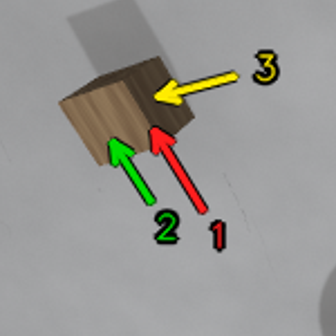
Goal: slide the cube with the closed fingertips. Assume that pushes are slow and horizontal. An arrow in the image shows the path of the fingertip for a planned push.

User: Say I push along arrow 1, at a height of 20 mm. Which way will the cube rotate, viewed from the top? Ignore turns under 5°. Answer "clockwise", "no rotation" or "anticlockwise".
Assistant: anticlockwise
